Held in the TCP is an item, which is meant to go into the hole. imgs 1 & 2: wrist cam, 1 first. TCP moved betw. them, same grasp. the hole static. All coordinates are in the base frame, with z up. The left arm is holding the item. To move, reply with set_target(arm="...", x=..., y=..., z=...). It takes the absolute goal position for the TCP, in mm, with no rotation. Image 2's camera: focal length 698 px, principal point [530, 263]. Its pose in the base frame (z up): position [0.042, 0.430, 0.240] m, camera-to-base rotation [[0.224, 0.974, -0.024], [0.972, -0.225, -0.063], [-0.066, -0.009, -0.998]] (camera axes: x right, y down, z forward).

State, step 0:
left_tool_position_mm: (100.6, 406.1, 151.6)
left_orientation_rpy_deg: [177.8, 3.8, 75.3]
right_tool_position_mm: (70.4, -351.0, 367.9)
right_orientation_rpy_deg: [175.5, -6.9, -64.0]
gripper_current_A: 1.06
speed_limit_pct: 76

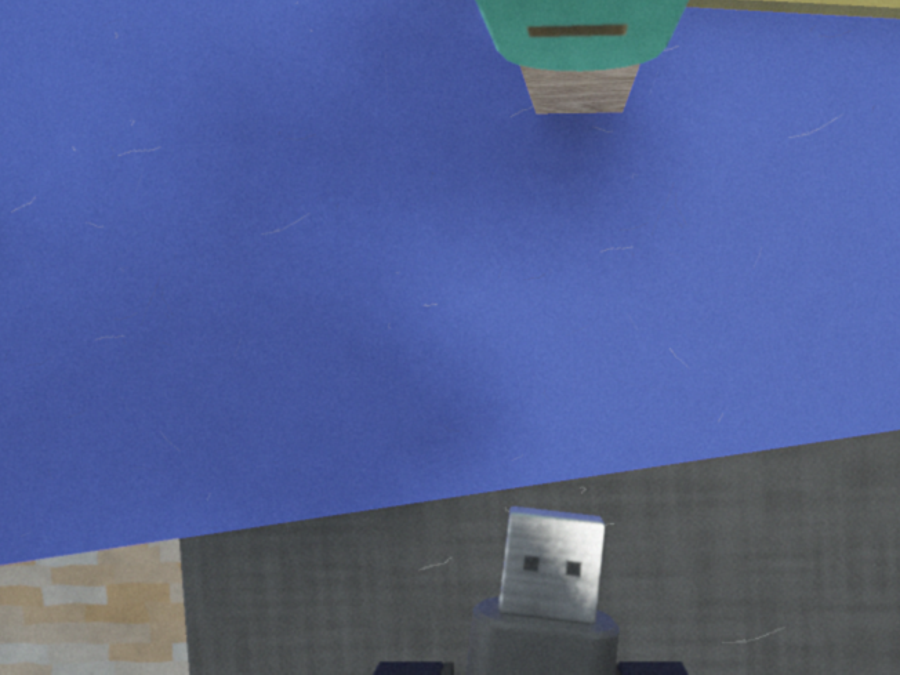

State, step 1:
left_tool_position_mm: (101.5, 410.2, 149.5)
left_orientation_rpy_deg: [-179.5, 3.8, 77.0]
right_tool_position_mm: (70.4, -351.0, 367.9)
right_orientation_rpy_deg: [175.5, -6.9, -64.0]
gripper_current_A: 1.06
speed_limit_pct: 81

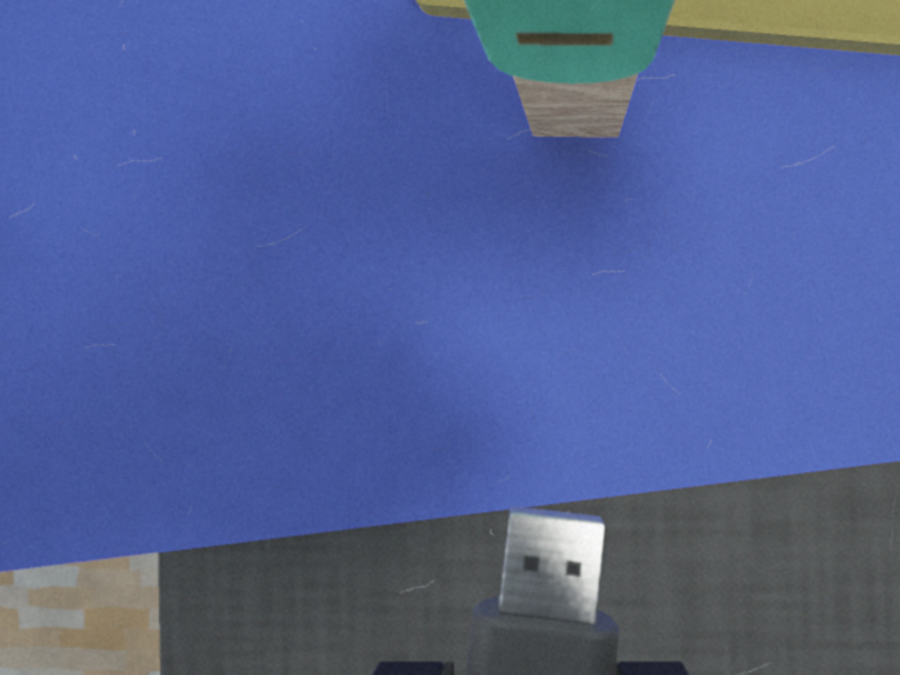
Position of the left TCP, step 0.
(100.6, 406.1, 151.6)
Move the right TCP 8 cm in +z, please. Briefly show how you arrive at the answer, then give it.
Now at (70.4, -351.0, 367.9)
Move by (0.0, 0.0, 80.0)
x: 70.4 + 0.0 = 70.4
y: -351.0 + 0.0 = -351.0
z: 367.9 + 80.0 = 447.9
Final answer: set_target(arm="right", x=70.4, y=-351.0, z=447.9)
